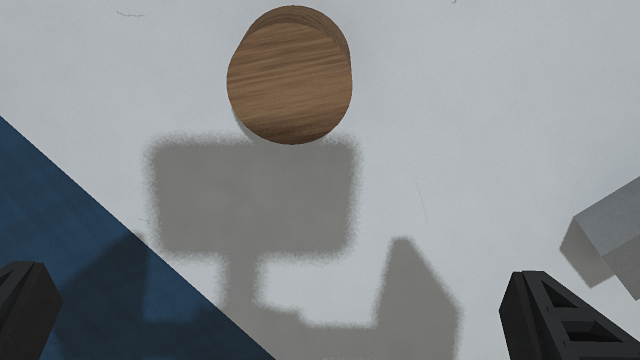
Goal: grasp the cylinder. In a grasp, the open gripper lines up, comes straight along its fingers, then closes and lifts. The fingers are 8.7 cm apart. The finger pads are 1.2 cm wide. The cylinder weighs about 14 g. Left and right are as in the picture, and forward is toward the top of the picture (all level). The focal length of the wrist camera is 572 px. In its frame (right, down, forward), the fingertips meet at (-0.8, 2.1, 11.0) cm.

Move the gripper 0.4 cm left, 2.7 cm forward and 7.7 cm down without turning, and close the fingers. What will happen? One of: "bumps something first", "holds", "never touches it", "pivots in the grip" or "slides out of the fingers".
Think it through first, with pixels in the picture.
Open fingertips: (135, 43) and (435, 47)
Their height above the table: 1.0 cm
Way in: clear.
The fingers overlap it by 1.6 cm from their tips.
Width at the pads: 3.4 cm
Once gripped, the pads press on it head-on.
Weight: about 14 g
Center of mass: (292, 73)
The pads can hold that.
Answer: holds

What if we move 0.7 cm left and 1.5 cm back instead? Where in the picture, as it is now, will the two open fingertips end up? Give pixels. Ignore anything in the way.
(39, 339) and (461, 348)

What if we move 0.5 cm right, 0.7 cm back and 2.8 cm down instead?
(130, 234) and (491, 240)

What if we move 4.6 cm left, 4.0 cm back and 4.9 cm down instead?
(1, 285) and (287, 291)
